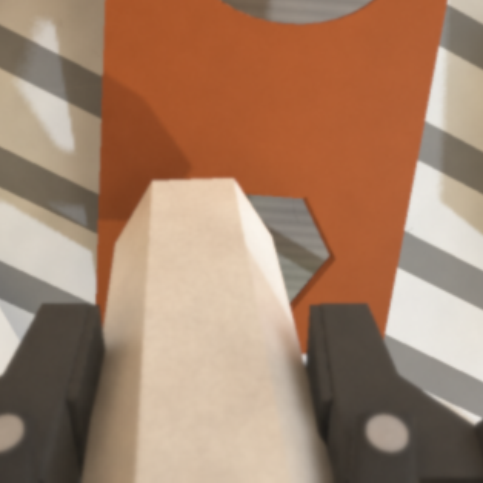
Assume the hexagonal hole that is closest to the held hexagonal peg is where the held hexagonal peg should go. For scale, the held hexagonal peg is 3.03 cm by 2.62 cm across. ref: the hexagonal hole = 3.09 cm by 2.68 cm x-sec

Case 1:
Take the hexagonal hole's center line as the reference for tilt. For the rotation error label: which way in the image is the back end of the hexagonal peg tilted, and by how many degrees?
Right, 4°
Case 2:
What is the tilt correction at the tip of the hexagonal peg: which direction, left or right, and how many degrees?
Right, 4°
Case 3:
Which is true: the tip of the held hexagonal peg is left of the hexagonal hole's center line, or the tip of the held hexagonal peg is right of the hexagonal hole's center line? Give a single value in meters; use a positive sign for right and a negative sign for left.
-0.0134
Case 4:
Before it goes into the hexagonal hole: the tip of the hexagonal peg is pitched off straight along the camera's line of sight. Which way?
Toward the lens
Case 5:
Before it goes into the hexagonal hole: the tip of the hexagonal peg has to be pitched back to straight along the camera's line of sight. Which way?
Away from the lens
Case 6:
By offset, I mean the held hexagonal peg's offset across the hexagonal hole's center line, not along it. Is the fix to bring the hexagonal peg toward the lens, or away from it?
Away from the lens, 10.2 mm.
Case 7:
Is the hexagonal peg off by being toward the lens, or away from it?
Toward the lens, 10.2 mm.
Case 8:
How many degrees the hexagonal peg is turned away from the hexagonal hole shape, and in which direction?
5° counterclockwise
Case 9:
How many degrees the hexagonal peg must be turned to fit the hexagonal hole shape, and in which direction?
5° clockwise
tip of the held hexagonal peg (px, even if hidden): (194, 237)
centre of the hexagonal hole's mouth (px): (259, 254)
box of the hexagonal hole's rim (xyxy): [191, 195, 327, 308]
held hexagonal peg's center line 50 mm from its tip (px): (206, 439)
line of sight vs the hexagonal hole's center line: 30°
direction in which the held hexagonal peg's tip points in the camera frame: [-0.09, -0.35, 0.93]
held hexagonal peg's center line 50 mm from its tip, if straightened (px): (178, 428)
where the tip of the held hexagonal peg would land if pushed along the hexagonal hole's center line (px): (196, 212)
